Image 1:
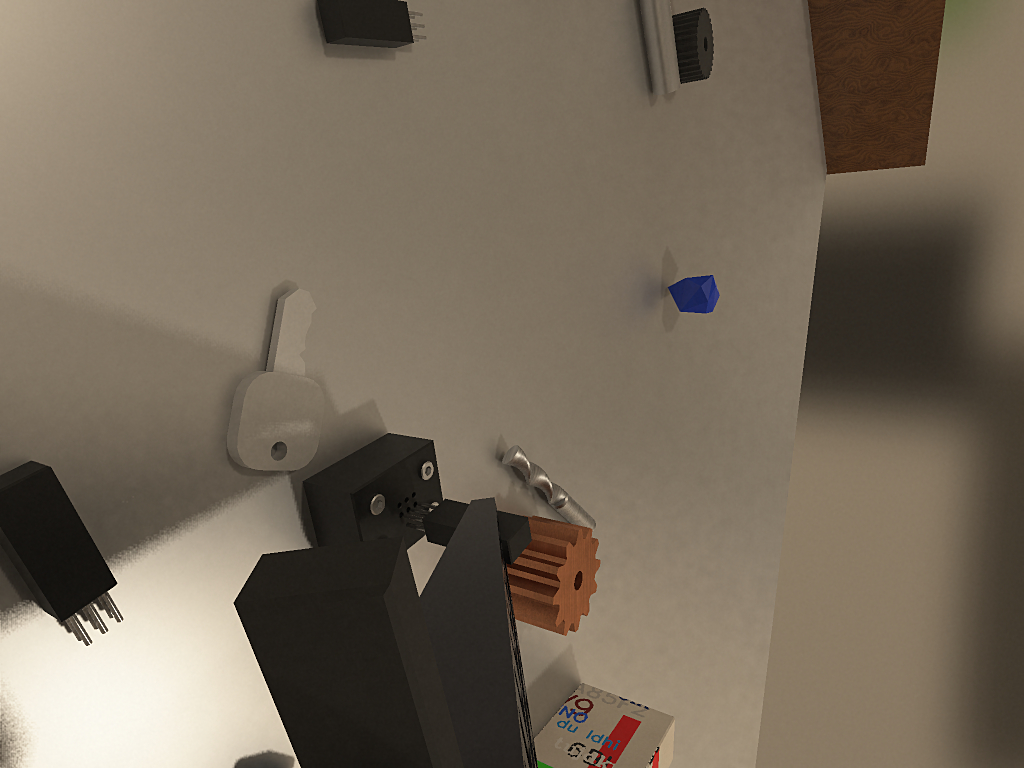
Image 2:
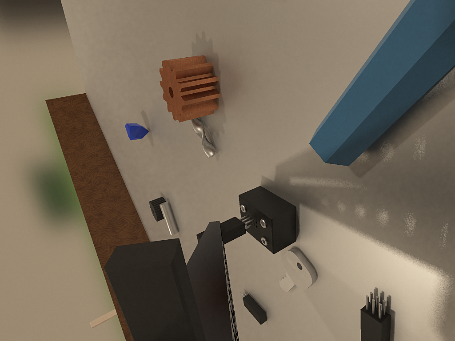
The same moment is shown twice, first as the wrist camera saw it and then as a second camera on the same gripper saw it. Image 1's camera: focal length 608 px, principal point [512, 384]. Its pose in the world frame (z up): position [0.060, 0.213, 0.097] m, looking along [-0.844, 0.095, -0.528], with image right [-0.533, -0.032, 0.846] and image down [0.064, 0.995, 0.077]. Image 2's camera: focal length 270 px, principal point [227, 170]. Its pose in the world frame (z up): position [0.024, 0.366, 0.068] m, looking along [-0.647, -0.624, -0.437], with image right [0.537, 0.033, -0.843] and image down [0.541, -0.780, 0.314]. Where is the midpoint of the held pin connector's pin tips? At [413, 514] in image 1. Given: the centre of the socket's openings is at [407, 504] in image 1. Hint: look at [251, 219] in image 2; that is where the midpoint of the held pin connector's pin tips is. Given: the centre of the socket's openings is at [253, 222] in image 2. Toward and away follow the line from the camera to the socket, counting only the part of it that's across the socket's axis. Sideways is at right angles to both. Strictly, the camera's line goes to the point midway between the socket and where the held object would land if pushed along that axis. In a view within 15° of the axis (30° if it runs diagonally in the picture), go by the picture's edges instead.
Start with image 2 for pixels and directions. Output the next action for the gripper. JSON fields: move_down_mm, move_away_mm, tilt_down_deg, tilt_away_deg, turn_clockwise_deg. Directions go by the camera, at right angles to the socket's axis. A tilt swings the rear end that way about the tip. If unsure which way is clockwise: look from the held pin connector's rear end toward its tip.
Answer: {"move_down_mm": 1.8, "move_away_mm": 1.4, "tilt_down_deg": 0, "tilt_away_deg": 0, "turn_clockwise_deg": 4}
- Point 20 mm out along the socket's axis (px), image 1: [477, 521]
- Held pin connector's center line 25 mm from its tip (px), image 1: [501, 536]
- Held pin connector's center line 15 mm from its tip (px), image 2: [227, 231]
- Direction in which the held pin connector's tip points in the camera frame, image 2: [0.84, -0.31, 0.44]
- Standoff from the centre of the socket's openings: 0.10 cm
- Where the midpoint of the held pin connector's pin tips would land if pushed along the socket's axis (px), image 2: [253, 218]
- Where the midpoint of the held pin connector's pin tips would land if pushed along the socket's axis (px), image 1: [409, 513]
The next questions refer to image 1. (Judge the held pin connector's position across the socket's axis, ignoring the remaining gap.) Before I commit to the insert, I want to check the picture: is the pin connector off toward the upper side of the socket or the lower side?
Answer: It's off toward the lower side in the picture.
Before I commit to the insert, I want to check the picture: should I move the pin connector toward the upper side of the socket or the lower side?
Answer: Move it toward the upper side in the picture.
